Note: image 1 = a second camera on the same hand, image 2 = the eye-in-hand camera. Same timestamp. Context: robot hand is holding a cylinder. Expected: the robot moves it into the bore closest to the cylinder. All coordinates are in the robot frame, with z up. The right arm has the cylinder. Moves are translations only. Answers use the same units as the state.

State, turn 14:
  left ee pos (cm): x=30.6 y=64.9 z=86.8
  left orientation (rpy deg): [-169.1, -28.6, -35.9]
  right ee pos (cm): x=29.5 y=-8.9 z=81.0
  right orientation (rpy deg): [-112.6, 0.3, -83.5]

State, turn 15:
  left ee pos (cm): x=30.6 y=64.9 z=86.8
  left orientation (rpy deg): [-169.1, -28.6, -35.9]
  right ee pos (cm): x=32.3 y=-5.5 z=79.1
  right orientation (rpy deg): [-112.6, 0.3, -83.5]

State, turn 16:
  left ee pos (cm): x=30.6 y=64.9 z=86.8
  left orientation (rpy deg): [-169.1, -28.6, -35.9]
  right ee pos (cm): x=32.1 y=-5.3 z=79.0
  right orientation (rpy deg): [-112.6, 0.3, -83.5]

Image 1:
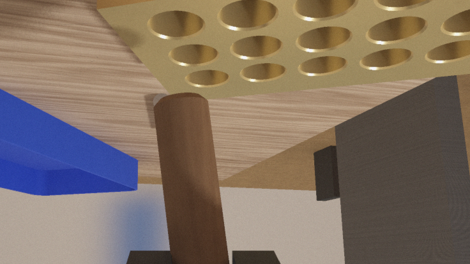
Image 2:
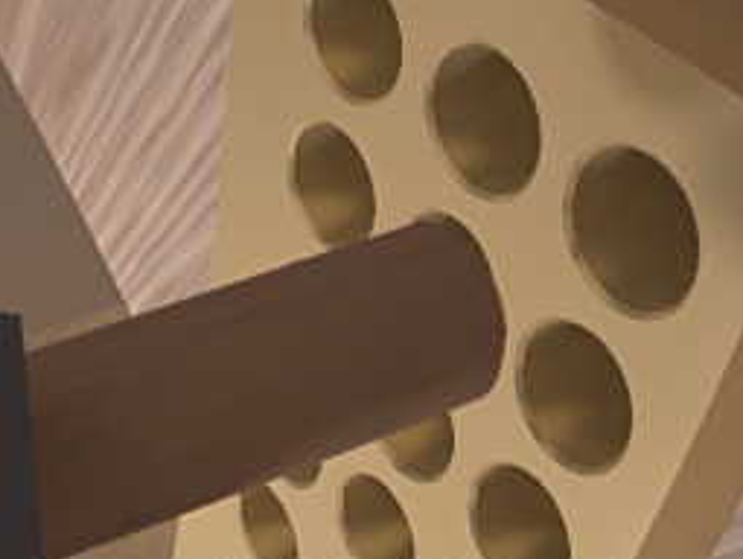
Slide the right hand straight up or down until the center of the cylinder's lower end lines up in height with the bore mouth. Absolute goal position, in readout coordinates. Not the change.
x=32.1 y=-5.3 z=76.5
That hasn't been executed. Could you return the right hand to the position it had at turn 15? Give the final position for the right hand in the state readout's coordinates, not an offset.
x=32.3 y=-5.5 z=79.1
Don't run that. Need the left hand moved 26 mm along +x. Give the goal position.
x=33.2 y=64.9 z=86.8
